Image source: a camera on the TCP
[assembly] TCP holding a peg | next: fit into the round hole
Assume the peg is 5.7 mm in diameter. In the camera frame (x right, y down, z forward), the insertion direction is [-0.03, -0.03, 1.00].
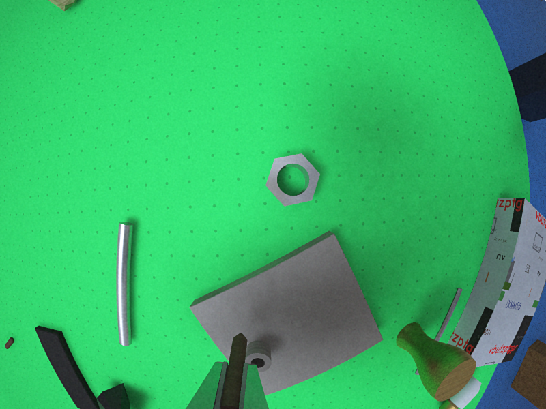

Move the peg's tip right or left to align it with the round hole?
Right
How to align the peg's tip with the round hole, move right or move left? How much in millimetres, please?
Right, 8.1 mm
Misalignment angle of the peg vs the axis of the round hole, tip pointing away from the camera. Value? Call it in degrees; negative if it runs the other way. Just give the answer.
-14
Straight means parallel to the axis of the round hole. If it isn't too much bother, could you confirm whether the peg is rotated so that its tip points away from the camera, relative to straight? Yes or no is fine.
No
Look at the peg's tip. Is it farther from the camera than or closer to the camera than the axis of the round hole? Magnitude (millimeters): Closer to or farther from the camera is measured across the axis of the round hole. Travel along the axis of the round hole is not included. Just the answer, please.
Closer, 14.9 mm
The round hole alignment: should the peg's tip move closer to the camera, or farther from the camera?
Farther
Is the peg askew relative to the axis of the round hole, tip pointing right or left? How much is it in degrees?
0 degrees
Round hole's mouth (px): (257, 363)
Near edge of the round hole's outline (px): (258, 358)
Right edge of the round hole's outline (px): (264, 363)
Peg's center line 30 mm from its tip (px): (231, 397)
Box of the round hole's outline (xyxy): [251, 357, 264, 367]
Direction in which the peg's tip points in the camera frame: [0.00, -0.27, 0.96]
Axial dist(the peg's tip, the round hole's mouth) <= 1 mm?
Yes
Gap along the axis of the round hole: 0.3 mm
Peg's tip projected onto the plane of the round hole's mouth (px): (241, 333)
